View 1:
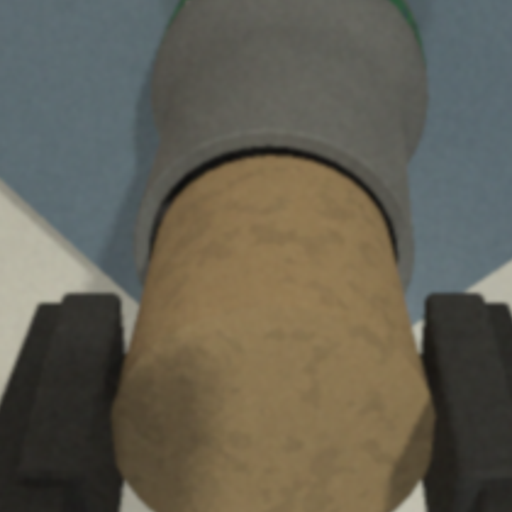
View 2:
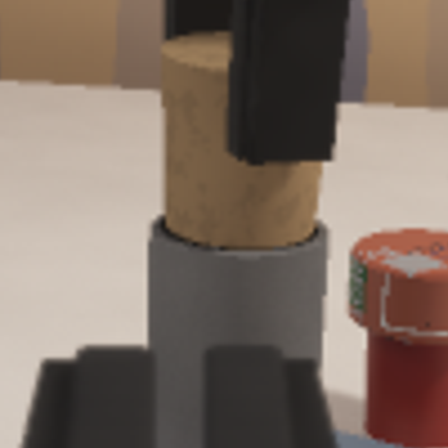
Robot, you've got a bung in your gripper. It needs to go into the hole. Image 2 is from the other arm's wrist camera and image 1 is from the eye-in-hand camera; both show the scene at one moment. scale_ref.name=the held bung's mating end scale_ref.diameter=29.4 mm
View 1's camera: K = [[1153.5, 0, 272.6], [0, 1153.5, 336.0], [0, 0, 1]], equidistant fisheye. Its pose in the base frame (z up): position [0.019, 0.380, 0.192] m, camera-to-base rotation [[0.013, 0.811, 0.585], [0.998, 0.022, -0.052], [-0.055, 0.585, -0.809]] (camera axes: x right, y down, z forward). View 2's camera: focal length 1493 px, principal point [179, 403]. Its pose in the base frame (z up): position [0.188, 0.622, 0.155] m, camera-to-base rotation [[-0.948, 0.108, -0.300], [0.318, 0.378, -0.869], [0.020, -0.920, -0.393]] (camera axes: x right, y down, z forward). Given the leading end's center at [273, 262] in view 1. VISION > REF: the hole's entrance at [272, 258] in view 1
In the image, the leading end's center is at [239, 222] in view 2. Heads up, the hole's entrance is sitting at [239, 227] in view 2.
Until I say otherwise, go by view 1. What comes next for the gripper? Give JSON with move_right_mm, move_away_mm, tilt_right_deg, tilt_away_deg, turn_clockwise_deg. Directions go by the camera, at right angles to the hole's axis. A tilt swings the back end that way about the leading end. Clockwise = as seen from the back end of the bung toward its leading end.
{"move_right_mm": -0.1, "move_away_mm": 0.0, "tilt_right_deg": -3, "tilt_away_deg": 0, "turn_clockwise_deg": 0}
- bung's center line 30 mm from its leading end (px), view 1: [273, 428]
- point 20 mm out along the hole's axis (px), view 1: [262, 360]
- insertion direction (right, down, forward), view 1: [0.05, -0.58, 0.81]
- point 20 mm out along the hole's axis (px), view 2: [243, 120]
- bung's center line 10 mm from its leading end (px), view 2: [242, 170]
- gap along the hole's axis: 0.9 mm
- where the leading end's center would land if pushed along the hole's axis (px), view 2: [239, 227]
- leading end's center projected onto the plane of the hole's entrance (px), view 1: [273, 258]
